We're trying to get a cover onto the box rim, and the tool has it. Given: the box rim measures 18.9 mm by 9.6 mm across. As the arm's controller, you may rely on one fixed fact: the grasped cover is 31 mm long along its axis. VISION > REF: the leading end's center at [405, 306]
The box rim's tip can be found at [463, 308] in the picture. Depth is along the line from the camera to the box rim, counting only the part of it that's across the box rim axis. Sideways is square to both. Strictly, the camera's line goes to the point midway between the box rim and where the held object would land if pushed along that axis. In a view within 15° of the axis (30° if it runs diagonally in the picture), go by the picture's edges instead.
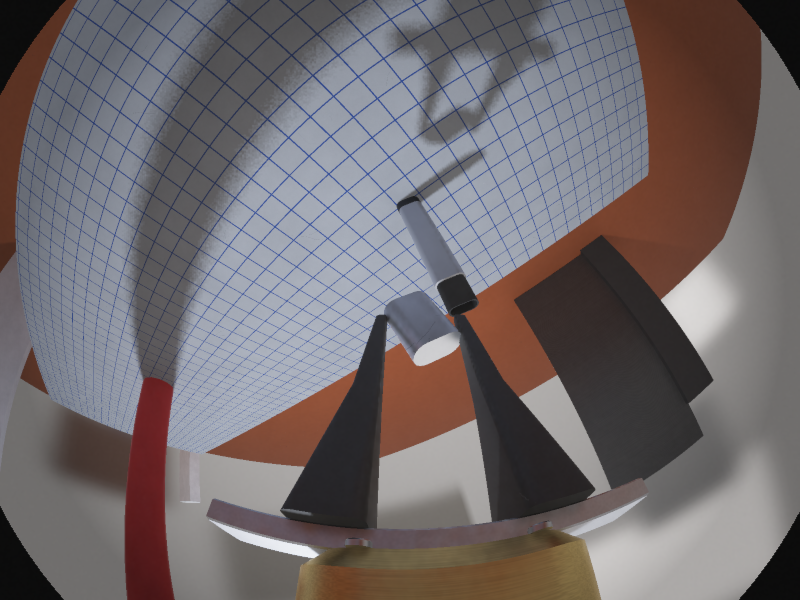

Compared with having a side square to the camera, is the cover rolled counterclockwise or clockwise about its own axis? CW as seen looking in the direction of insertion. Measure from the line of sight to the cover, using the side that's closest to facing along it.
Clockwise
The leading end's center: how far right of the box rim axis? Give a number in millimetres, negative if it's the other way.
-27.9
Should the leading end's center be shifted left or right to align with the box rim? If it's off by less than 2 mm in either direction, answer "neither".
Right
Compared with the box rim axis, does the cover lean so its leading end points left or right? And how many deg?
14° left
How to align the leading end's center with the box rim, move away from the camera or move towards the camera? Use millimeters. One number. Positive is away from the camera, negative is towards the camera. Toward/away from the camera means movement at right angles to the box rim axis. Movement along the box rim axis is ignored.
+27.3
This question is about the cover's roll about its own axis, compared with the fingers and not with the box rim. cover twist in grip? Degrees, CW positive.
-5°
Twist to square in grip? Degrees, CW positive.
+5°
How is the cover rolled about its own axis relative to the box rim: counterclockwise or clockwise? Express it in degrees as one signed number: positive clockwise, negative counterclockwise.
+17
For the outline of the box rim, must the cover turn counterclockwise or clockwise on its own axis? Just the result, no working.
Counterclockwise
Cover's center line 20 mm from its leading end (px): [425, 332]
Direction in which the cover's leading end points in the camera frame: [-0.43, -0.57, 0.70]
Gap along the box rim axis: 3.4 mm
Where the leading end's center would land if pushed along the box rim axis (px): [404, 301]
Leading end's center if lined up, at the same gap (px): [466, 312]
